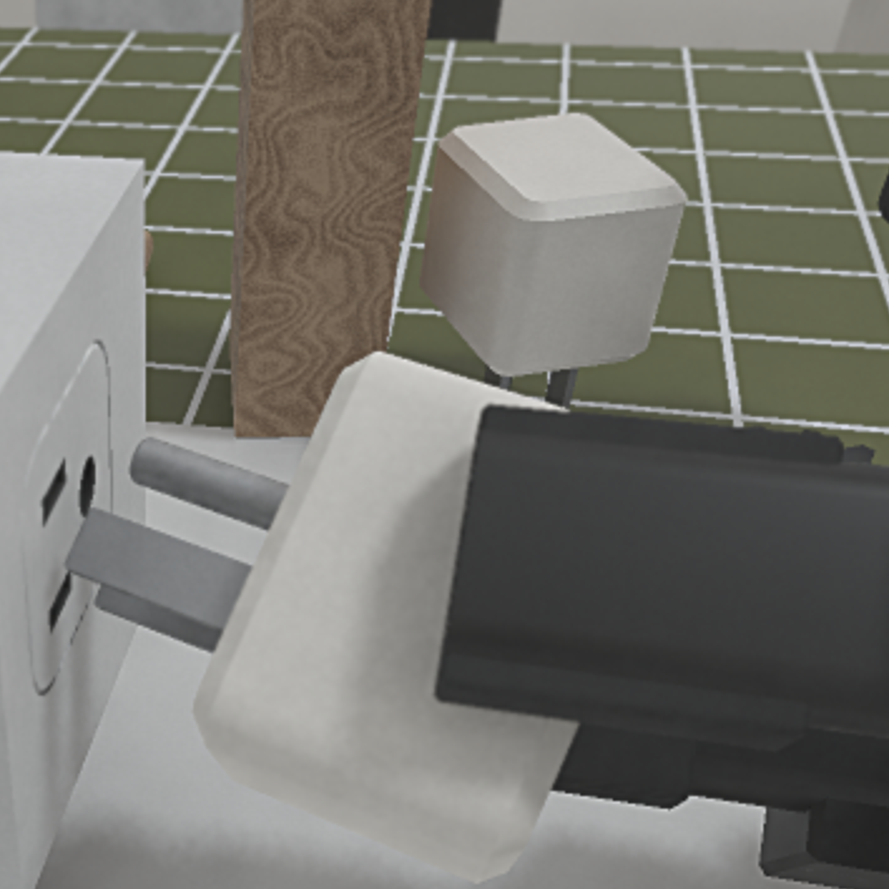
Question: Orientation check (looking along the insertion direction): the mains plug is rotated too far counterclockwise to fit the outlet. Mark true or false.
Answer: True

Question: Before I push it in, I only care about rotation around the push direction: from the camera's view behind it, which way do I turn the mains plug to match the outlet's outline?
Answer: Clockwise

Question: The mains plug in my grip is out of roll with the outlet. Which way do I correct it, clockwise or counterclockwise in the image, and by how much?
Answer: Clockwise, by 38°.

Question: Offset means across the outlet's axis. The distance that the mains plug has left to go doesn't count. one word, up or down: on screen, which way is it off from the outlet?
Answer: up

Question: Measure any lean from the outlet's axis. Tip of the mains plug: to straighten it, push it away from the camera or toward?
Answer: Toward

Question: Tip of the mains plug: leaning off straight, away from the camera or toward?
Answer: Away

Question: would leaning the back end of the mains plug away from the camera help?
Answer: yes

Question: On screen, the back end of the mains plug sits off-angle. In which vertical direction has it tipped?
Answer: Down

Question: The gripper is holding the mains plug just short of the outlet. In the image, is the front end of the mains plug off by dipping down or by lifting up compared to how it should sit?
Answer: up

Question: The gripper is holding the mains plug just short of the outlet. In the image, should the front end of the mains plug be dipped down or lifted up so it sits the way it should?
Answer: down
